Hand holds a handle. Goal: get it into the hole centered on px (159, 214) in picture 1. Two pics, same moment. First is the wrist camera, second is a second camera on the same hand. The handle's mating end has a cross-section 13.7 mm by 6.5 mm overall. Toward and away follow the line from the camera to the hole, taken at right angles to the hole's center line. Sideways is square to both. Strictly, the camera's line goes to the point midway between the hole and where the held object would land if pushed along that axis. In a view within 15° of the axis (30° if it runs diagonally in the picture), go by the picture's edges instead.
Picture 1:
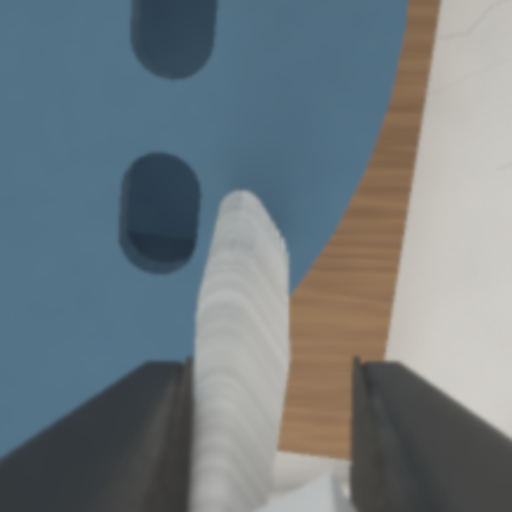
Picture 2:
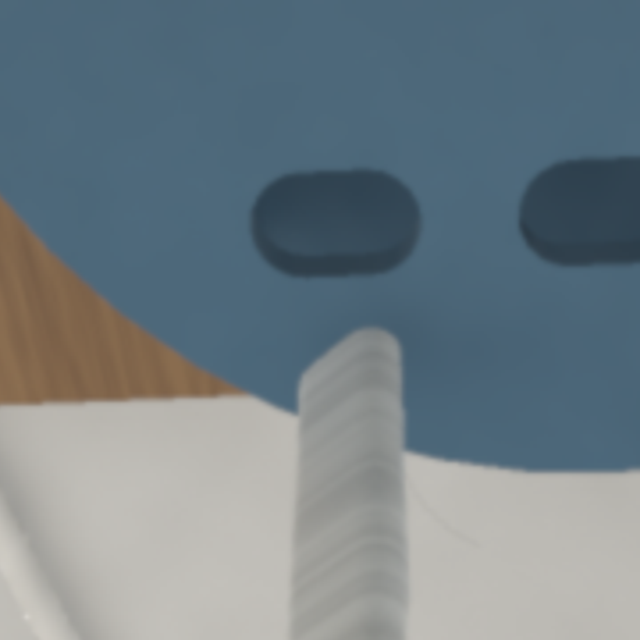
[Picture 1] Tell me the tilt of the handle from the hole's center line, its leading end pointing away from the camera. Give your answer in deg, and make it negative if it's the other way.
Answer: 2.3
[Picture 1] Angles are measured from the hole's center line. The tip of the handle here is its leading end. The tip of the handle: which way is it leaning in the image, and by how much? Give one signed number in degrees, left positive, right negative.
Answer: 2.9°
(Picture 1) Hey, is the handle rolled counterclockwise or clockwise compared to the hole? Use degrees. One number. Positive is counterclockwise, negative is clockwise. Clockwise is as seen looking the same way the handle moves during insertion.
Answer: 37.4
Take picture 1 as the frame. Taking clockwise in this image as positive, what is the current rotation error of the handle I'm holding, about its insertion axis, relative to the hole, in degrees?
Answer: -37.4°
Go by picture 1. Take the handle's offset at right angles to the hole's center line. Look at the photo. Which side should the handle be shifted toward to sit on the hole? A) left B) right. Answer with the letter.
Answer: A
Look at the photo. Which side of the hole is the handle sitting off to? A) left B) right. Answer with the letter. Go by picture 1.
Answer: B
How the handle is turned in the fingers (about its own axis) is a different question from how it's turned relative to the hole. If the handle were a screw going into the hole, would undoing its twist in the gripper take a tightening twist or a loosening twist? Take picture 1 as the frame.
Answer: It would take a tightening twist of 31.1 degrees.
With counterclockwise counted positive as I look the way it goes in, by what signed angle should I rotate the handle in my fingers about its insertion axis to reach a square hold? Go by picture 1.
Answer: -31.1°
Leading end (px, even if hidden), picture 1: [254, 225]
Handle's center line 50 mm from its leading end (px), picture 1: [244, 328]
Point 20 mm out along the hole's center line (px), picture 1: [135, 247]
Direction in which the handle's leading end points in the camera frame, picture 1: [0.00, -0.34, 0.94]
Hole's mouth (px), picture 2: [335, 224]
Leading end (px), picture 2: [349, 354]
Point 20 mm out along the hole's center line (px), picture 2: [329, 295]
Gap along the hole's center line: 2.3 mm
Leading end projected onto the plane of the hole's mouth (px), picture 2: [349, 346]
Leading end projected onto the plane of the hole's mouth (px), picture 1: [255, 221]
